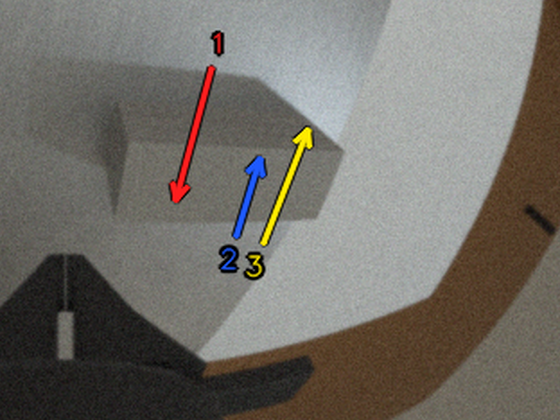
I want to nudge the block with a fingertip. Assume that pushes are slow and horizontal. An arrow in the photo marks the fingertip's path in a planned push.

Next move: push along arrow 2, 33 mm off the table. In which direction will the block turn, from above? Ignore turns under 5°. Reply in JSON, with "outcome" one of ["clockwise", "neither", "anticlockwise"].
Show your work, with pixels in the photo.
The push goes from (236, 236) to (259, 159).
In the photo, it goes mostly up.
The center of mass is at (224, 163). Projected to the push's height, it's at (229, 171).
The push's line passes right of the center of mass.
Pushing up, right of the center of mass, turns it counterclockwise.
Answer: {"outcome": "anticlockwise"}
